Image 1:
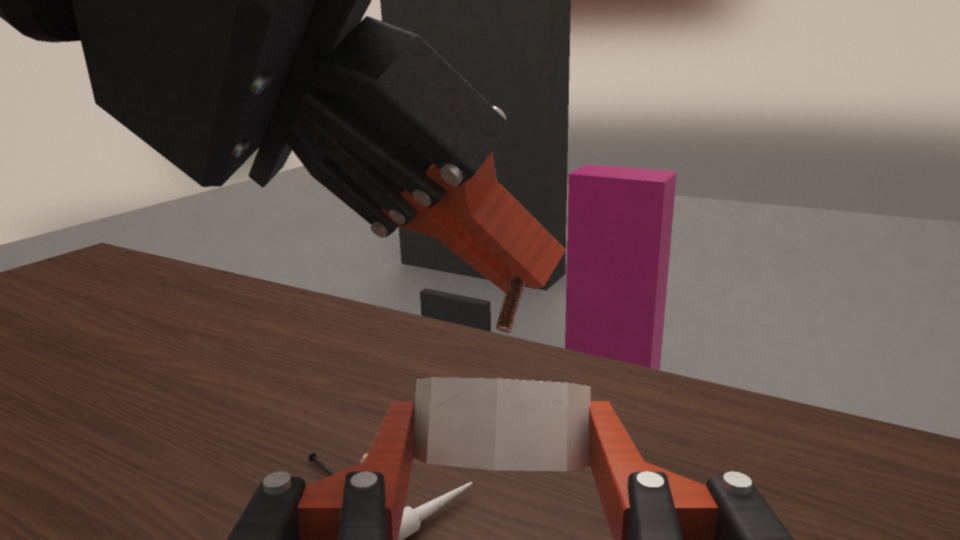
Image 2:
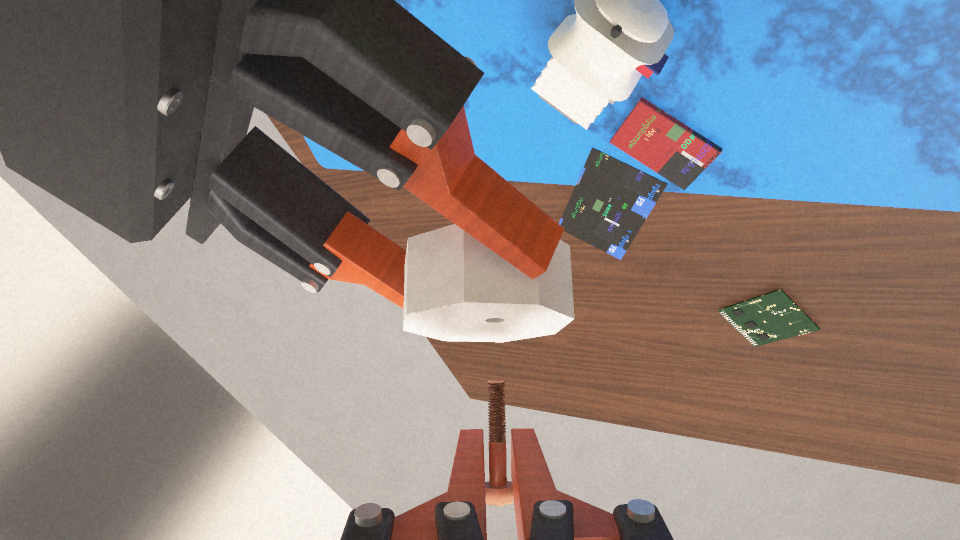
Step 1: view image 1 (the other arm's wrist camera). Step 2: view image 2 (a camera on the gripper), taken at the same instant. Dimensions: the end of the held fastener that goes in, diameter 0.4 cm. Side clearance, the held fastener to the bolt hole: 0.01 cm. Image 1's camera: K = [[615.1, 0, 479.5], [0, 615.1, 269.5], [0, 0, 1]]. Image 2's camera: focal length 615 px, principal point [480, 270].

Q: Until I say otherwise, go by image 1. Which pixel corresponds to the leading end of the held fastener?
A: [503, 330]

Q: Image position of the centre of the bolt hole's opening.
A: [481, 381]

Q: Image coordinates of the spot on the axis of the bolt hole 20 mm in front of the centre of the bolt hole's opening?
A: [485, 296]

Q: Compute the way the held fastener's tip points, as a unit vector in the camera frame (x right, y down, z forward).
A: [-0.29, 0.90, -0.33]

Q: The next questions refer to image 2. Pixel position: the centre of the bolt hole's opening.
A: [495, 320]

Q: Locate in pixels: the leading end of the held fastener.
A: [496, 380]

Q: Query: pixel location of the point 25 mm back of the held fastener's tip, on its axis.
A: [498, 494]

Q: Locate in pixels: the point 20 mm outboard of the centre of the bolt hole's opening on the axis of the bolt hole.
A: [497, 413]

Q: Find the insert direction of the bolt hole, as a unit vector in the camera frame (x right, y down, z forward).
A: [-0.01, -0.95, 0.32]

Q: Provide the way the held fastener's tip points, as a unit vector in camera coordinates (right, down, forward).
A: [-0.02, -1.00, 0.04]

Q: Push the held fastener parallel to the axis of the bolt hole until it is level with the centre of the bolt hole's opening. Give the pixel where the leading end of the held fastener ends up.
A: [495, 325]

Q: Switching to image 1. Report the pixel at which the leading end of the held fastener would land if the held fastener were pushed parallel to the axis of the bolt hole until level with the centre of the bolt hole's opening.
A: [501, 383]

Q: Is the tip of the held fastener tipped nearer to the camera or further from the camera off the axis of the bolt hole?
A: Nearer

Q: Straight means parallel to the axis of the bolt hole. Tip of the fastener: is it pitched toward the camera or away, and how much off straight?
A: Toward, 8°

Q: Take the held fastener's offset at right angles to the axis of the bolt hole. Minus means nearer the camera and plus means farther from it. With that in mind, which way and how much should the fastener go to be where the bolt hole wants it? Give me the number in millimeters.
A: -2.5 mm

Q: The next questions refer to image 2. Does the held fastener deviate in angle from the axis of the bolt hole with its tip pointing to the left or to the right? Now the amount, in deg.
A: 0°
